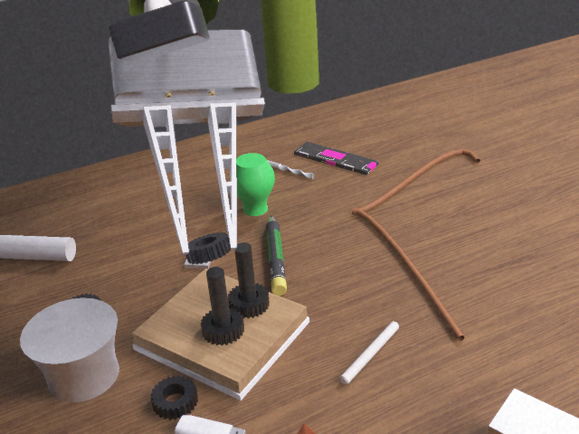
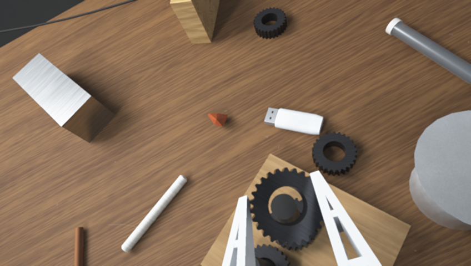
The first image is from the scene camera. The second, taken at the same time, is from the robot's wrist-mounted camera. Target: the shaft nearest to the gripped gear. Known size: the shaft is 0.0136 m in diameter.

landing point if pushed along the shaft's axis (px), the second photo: (288, 211)
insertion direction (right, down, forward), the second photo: [0.24, 0.43, 0.87]
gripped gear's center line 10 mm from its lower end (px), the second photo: (287, 205)
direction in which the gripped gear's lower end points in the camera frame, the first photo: [0.26, 0.92, 0.30]
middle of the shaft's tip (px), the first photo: (215, 272)
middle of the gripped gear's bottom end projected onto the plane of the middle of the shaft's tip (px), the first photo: (212, 270)
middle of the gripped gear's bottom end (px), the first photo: (209, 254)
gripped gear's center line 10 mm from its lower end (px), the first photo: (205, 242)

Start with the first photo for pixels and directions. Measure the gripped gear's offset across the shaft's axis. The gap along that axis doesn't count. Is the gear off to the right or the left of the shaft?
It's off to the left.

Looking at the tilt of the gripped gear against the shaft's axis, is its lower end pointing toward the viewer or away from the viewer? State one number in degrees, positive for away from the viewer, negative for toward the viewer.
-18
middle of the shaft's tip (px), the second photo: (283, 206)

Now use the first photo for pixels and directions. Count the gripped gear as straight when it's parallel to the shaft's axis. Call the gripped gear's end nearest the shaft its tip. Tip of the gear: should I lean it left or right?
Left.

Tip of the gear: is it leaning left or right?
Right.
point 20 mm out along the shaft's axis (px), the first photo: (211, 251)

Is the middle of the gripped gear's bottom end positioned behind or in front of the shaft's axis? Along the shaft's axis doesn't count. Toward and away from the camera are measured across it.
behind

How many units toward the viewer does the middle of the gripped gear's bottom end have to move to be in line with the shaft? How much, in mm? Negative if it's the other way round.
3.0
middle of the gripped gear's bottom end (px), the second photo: (285, 204)
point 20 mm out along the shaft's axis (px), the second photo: (278, 196)

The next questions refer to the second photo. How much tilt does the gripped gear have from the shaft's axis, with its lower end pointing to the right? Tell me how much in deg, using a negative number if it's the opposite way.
-12

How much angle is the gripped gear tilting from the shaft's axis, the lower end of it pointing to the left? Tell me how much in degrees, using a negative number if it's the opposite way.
12
